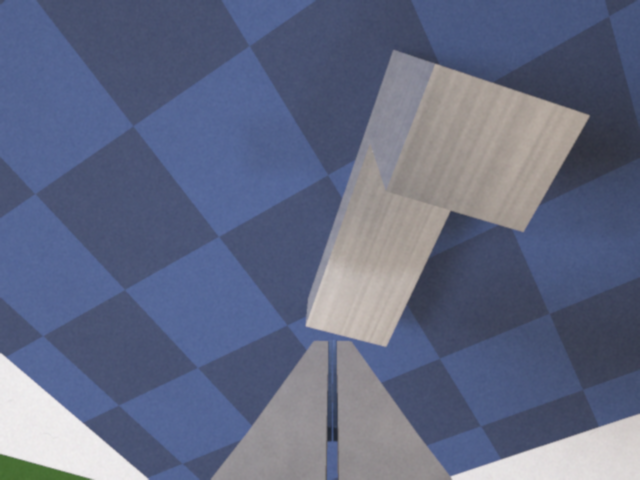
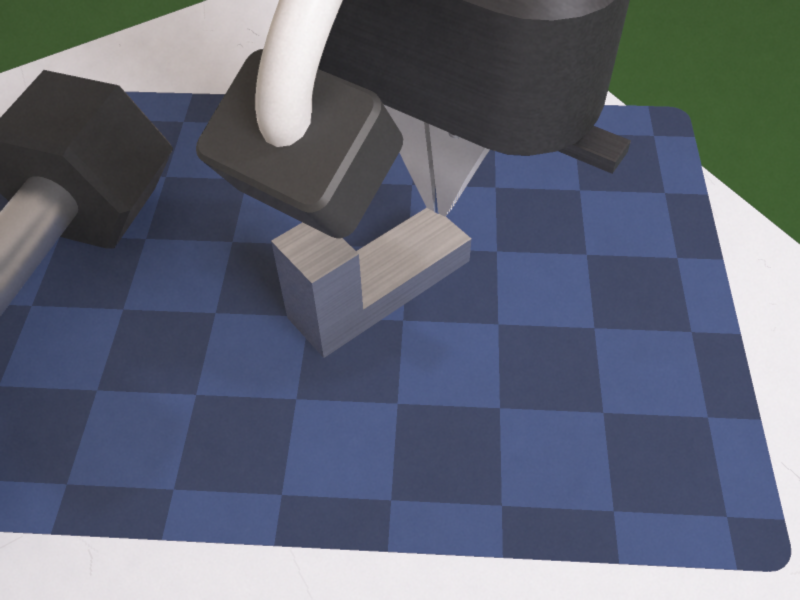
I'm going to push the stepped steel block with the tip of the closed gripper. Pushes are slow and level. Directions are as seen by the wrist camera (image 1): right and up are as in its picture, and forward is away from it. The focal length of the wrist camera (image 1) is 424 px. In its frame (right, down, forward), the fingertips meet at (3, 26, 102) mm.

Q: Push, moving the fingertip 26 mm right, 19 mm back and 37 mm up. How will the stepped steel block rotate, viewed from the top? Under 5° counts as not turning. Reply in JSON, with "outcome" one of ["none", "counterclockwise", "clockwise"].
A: {"outcome": "none"}

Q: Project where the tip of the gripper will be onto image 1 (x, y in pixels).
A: (468, 179)

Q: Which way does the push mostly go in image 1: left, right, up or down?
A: up

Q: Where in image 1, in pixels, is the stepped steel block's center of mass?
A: (409, 188)

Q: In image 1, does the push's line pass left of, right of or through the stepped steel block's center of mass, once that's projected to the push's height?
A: Through it

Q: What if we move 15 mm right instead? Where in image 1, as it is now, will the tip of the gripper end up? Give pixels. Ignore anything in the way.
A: (397, 346)

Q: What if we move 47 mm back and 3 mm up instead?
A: (343, 411)
